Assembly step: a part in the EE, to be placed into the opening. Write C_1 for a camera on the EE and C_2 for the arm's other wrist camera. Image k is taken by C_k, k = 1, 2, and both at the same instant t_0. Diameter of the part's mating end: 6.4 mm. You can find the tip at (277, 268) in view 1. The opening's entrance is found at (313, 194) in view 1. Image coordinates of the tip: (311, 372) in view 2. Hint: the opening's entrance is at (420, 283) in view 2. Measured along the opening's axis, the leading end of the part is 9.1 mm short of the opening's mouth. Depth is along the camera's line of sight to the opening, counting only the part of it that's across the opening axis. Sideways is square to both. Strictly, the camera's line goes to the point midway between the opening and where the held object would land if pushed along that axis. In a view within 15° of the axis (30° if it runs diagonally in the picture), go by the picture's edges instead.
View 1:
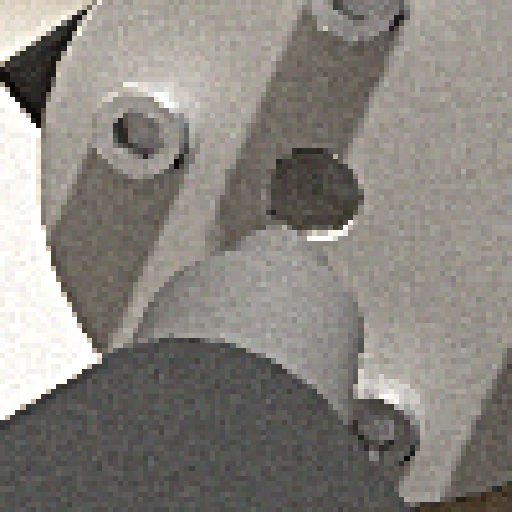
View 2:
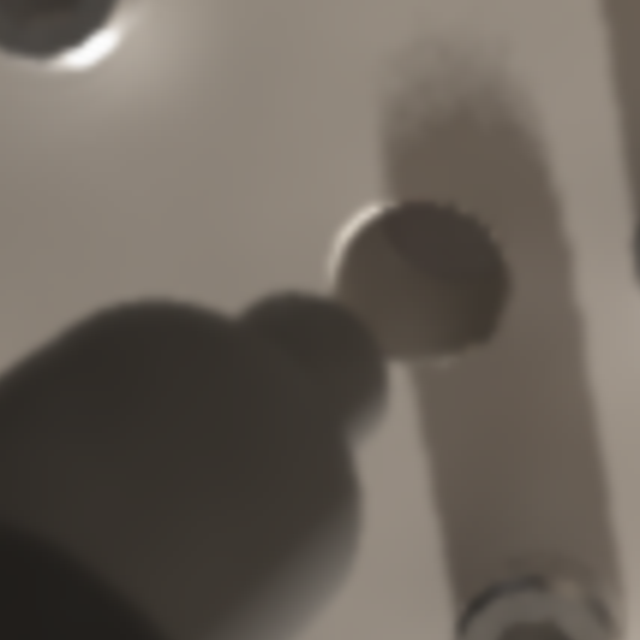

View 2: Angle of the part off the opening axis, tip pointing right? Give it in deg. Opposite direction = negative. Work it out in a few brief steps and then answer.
Tip at (311, 372)
10 mm back along its center line: (142, 517)
If it were straight, that would be at (226, 523)
The difference has a component of 78.1 px left
At about 33.03 px/mm, that's 78.1 / 33.03 = 2.4 mm
Its back end leans asin(2.4 / 10) = 14° that way, so its tip points right
So: 14
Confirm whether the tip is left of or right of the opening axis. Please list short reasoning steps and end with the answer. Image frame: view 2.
Tip at (311, 372), opening at (420, 283)
Gap along the axis ≈ 9.1 mm
Pushed straight in, it lands at (371, 265)
Its miss has a component of 51.4 px left
Scale that way ≈ 25.76 px/mm
Offset = 51.4 / 25.76 = 2.0 mm
So: left
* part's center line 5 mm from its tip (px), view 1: (263, 313)
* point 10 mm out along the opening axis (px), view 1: (251, 250)
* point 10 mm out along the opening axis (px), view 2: (359, 403)
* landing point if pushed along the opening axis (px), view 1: (330, 215)
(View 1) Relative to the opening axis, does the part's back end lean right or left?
right
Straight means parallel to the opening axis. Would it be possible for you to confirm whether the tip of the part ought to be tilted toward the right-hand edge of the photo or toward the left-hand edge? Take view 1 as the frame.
It ought to be tilted toward the right-hand edge.
